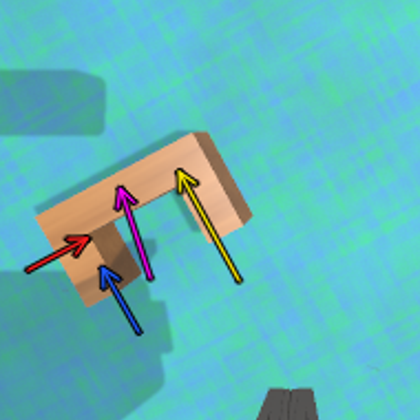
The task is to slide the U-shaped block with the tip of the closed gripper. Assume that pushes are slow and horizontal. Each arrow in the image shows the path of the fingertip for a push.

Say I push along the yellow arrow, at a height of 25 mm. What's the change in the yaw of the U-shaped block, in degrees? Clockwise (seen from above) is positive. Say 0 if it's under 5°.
-34
